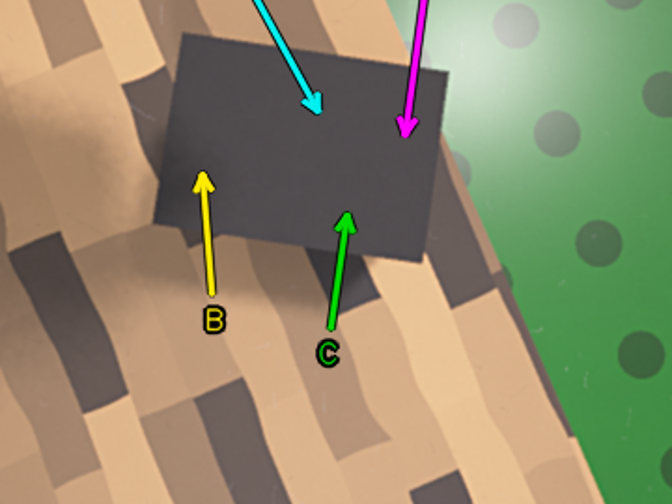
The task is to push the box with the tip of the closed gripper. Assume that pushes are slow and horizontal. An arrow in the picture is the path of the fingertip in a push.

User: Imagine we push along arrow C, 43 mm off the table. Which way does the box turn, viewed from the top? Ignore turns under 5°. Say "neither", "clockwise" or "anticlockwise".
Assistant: anticlockwise
